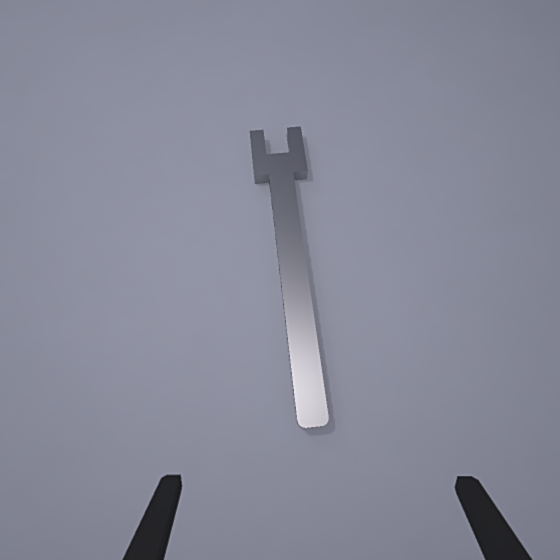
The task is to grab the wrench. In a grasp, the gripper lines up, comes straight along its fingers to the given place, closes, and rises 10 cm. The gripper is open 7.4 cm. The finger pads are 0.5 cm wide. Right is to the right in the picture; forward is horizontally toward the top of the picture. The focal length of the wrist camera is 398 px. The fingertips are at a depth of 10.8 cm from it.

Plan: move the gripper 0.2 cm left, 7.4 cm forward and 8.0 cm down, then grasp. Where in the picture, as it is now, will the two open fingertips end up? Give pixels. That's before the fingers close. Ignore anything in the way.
[225, 308] and [366, 308]

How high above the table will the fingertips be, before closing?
0.9 cm

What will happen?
It's held firmly, and lifts cleanly.
